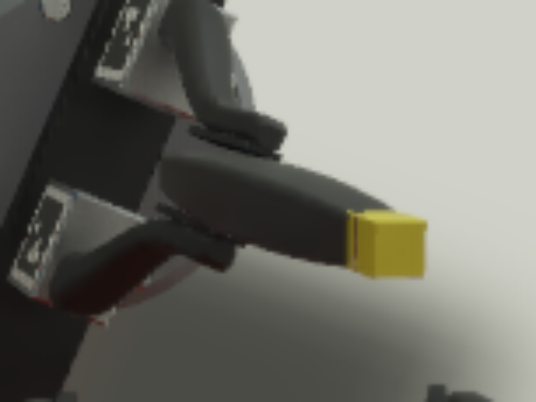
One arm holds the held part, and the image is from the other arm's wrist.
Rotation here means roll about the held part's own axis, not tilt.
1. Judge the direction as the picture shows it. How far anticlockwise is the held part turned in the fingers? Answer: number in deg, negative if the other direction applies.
22.2
